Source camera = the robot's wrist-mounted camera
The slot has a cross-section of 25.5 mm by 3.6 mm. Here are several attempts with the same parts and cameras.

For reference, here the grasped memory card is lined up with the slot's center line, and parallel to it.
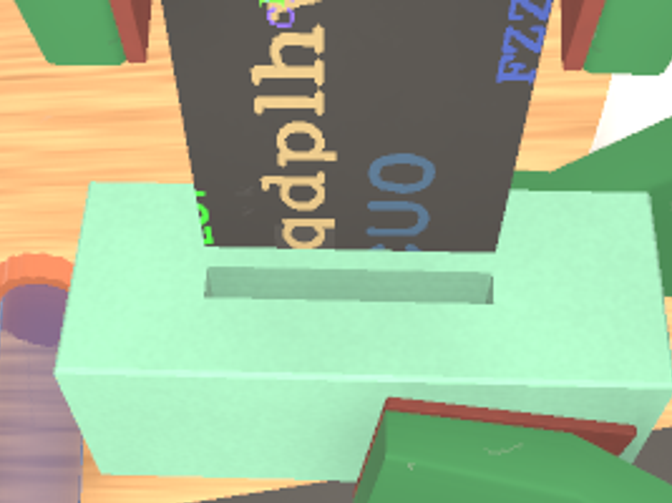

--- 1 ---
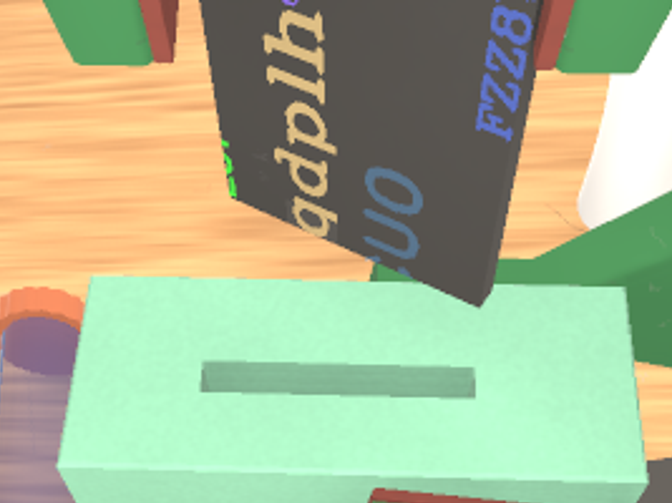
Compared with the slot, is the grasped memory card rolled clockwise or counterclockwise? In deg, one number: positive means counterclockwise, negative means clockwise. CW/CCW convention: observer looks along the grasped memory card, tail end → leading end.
-29.6
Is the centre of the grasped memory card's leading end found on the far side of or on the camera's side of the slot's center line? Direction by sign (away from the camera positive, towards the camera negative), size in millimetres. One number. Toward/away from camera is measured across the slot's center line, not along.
+5.1
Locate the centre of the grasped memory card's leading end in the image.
(356, 244)

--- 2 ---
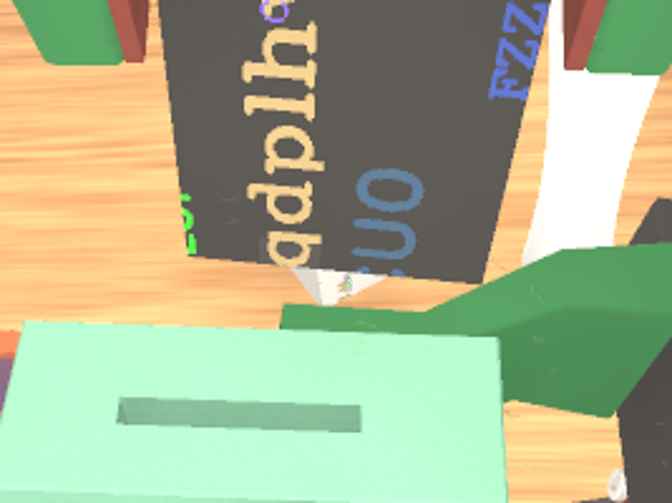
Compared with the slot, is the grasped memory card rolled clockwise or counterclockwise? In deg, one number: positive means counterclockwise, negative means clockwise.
-3.4
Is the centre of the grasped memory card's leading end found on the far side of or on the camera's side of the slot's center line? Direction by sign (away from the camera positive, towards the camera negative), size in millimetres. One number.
-1.7
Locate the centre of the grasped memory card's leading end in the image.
(335, 263)

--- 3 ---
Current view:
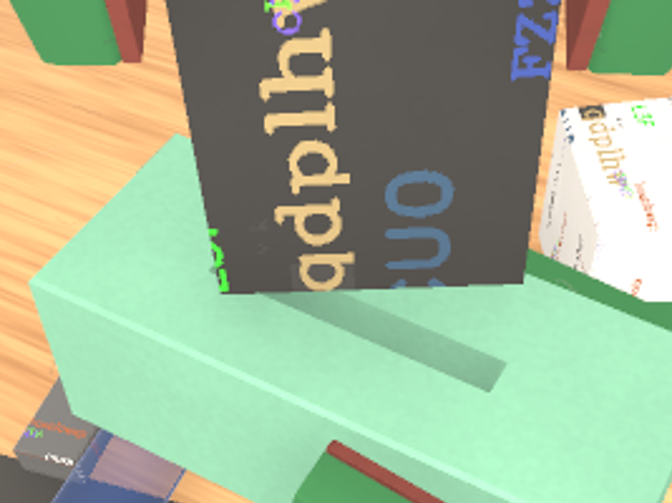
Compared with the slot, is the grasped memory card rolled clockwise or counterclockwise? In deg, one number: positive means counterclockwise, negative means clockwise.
+26.6
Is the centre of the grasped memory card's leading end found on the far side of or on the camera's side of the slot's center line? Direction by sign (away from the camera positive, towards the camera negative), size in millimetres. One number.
+2.1
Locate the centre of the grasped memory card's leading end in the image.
(370, 283)
